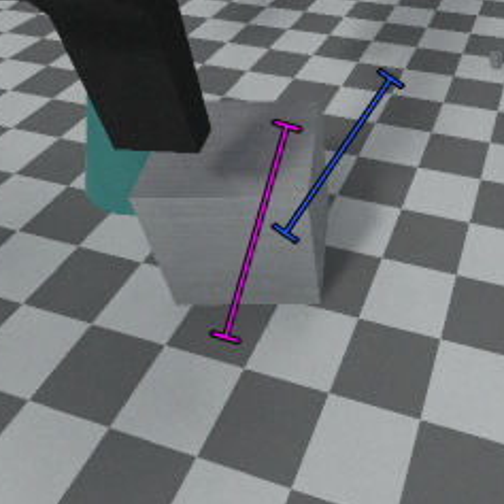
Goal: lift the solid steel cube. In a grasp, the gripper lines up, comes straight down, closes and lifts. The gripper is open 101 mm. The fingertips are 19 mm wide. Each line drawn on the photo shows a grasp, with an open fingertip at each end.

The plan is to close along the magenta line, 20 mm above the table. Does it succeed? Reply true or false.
true
